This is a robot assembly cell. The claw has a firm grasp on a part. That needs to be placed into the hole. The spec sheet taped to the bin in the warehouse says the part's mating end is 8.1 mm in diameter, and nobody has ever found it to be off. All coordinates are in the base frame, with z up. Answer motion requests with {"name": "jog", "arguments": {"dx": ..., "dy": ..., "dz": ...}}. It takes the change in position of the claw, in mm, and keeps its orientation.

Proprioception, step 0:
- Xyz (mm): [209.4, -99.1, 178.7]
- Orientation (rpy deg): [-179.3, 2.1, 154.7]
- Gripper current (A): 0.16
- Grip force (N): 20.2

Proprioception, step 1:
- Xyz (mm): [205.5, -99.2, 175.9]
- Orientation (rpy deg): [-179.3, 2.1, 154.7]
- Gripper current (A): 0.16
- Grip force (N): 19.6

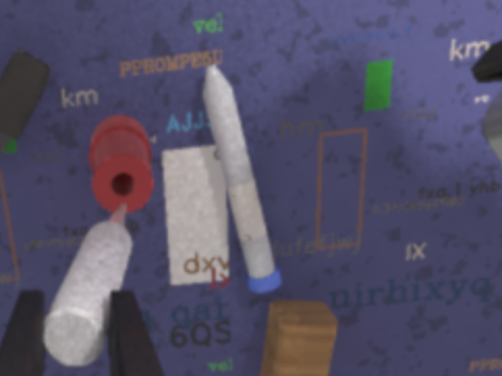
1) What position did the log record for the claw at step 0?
[209.4, -99.1, 178.7]
